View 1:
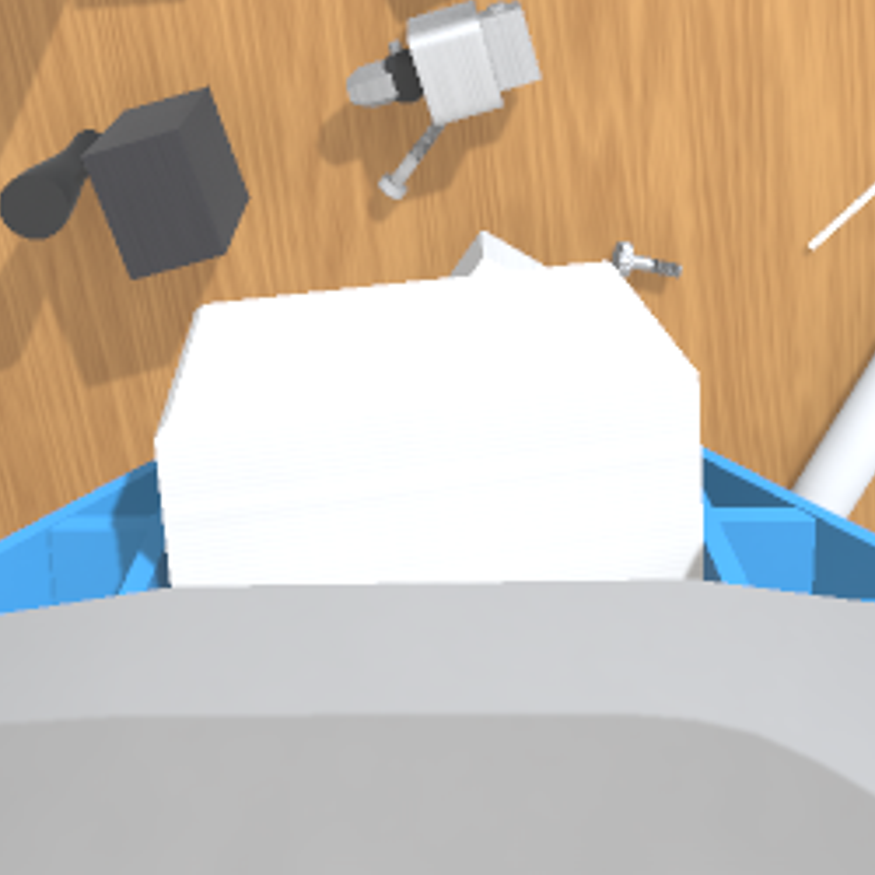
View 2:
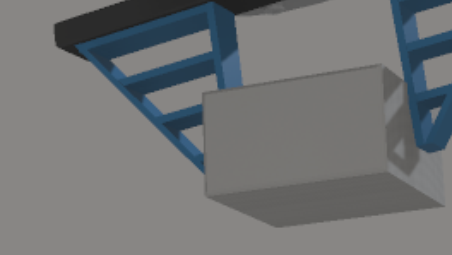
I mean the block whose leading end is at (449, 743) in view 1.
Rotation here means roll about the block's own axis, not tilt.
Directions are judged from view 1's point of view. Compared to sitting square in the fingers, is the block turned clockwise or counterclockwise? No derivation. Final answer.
Counterclockwise
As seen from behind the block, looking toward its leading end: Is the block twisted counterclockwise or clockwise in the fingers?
Counterclockwise
